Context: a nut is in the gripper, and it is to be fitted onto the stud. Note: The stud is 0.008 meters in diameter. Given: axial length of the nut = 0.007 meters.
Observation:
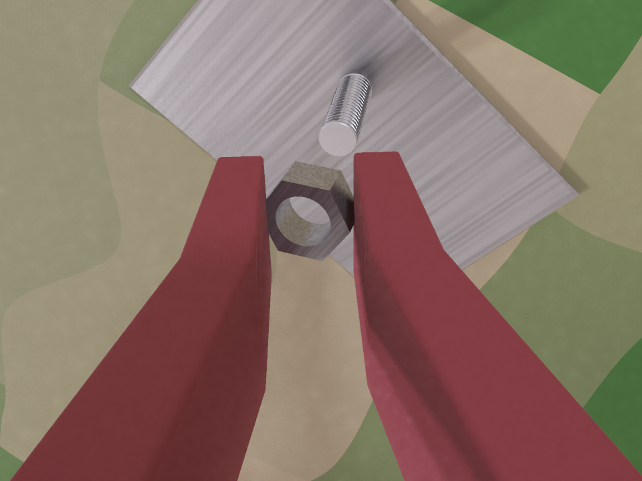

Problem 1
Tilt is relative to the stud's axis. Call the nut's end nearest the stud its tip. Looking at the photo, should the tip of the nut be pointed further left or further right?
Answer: It should be pointed further left.
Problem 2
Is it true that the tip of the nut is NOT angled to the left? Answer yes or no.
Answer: yes
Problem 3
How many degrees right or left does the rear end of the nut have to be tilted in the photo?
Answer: 6° right.
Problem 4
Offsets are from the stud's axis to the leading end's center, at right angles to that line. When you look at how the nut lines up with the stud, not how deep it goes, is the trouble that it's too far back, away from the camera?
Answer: No
